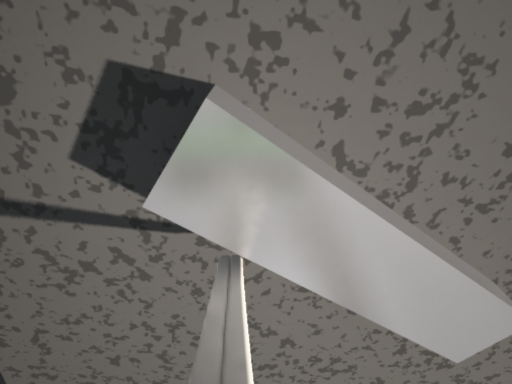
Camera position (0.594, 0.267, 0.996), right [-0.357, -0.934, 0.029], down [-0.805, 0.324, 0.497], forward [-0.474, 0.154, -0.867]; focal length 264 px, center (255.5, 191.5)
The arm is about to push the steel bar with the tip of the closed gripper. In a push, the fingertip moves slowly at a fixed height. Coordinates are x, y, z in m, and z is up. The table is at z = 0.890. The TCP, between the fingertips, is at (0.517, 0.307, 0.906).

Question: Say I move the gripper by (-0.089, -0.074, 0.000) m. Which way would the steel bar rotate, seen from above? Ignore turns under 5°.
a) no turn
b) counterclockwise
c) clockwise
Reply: a

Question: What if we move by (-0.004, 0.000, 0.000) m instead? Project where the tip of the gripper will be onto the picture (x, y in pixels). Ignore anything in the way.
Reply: (234, 264)

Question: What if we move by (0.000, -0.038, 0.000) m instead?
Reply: (310, 233)

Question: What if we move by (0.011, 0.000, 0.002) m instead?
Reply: (220, 244)

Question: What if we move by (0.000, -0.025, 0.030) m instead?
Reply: (294, 299)
